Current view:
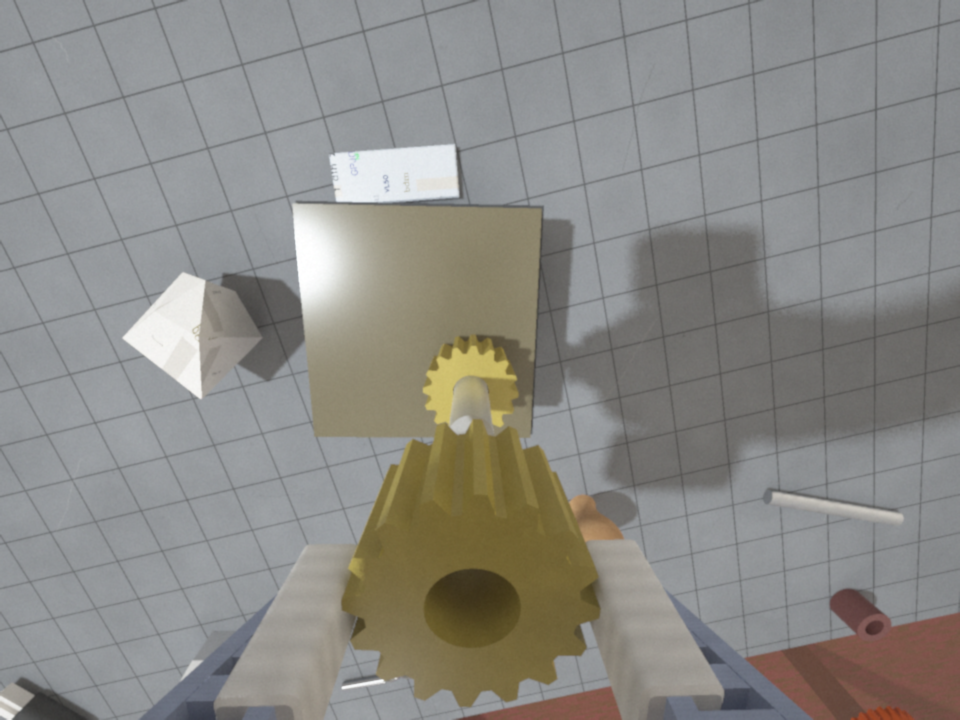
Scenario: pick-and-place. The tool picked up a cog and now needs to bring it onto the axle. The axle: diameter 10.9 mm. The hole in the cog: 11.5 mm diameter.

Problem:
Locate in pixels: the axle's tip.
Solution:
(470, 437)
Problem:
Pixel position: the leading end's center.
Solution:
(471, 502)
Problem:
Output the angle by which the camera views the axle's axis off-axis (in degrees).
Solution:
25°
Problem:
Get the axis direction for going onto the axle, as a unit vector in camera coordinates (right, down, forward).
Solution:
[-0.02, -0.24, 0.97]
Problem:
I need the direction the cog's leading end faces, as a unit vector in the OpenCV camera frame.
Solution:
[-0.02, -0.24, 0.97]
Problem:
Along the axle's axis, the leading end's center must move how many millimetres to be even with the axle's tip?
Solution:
25.9 mm
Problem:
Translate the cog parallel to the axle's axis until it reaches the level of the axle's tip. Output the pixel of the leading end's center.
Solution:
(471, 437)
